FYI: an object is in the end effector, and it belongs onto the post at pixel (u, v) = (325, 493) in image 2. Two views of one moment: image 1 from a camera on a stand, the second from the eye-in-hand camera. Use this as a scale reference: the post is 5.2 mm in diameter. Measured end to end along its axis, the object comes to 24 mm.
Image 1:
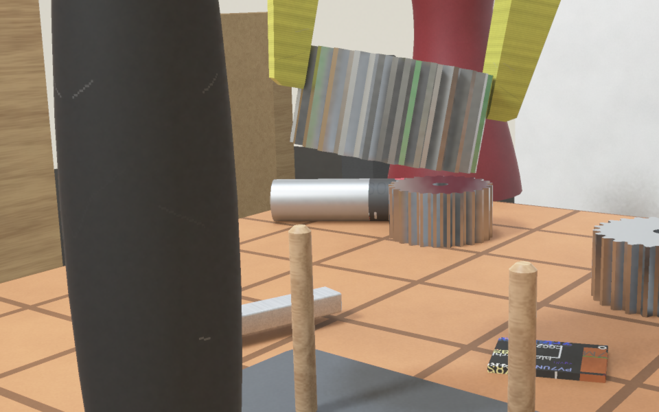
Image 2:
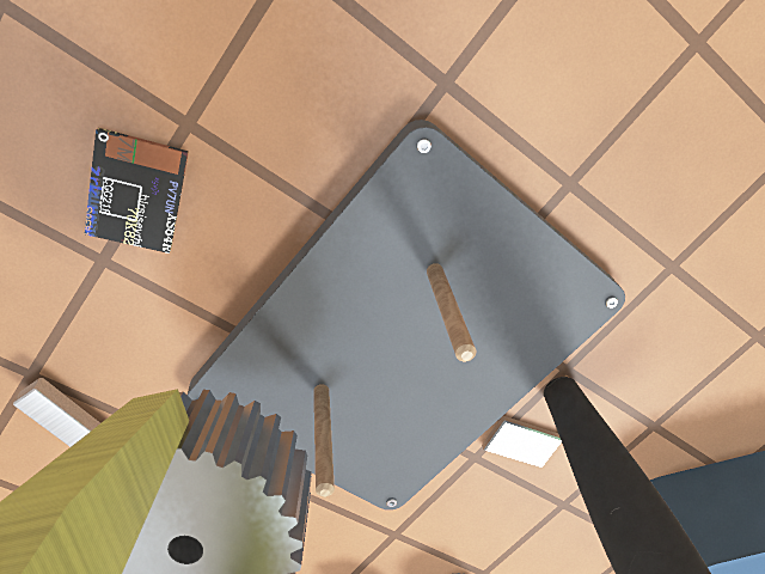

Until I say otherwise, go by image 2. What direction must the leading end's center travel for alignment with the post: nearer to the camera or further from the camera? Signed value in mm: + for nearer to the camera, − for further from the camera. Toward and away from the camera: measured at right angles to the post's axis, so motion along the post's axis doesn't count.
-16.8
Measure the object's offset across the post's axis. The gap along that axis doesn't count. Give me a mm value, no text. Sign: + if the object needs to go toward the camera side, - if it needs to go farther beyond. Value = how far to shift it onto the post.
-16.8
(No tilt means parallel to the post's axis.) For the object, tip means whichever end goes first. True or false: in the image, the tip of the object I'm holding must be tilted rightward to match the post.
False
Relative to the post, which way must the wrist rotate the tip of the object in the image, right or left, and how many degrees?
Left, 6 degrees
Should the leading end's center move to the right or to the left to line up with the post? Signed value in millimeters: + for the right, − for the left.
28.5
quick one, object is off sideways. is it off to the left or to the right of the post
to the left
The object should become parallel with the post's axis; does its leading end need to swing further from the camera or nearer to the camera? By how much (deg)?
10° nearer
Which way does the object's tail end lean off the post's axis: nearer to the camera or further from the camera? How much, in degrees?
10° nearer
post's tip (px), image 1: (299, 225)
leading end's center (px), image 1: (382, 156)
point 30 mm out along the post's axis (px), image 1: (294, 92)
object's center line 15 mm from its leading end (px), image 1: (392, 96)
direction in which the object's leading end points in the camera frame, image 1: [-0.16, 0.98, 0.13]
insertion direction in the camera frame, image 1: [0.03, 0.98, 0.20]
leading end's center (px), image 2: (212, 478)
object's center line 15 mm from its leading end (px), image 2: (196, 520)
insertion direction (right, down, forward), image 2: [-0.11, -0.49, 0.87]
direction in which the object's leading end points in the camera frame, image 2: [-0.03, -0.32, 0.95]
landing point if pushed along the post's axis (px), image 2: (217, 444)
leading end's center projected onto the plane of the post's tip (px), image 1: (383, 200)
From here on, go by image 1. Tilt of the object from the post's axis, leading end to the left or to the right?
left
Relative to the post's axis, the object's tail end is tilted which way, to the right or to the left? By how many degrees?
11° right
